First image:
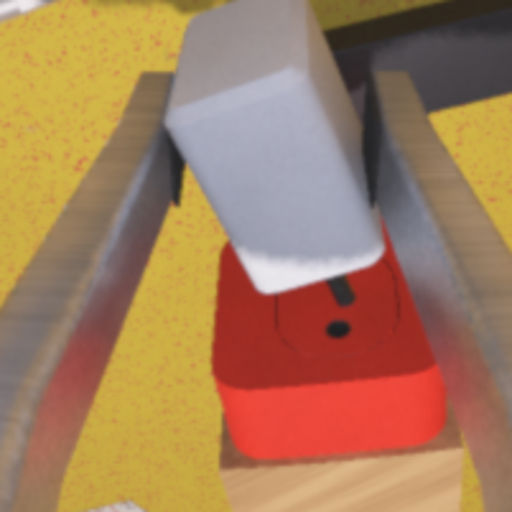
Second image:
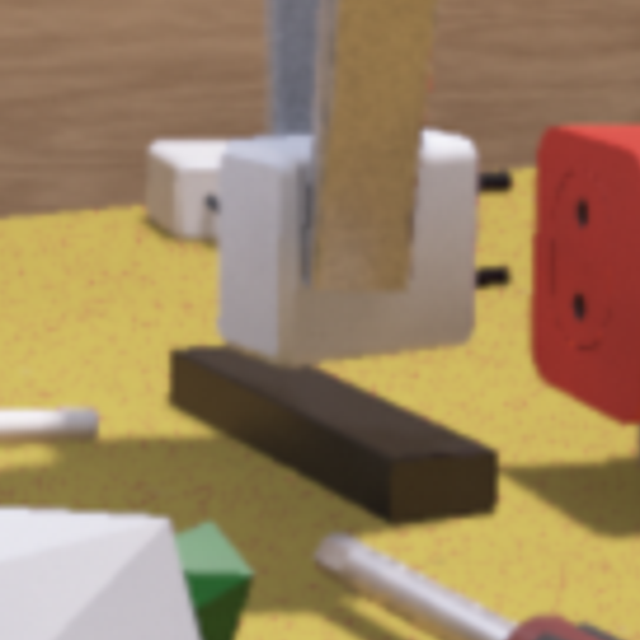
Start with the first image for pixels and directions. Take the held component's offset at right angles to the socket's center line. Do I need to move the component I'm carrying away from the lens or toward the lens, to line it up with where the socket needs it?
I need to move it away from the lens.

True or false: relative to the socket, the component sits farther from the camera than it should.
False

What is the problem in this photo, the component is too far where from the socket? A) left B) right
B

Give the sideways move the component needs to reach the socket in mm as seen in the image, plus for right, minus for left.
-3 mm

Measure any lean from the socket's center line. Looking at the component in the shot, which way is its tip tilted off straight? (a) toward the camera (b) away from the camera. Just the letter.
a

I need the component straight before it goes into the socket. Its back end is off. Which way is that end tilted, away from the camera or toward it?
Away from the camera.

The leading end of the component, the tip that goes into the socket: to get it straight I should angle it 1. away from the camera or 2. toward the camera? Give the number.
1

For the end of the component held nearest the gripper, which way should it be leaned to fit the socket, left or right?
right

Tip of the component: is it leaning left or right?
Right.
